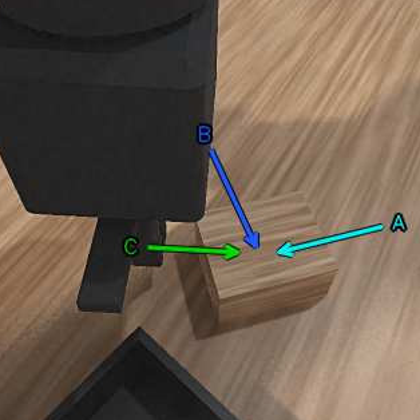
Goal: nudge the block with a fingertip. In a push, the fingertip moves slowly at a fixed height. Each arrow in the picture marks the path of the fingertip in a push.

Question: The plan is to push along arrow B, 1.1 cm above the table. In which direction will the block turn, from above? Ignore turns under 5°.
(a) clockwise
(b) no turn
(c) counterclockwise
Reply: b
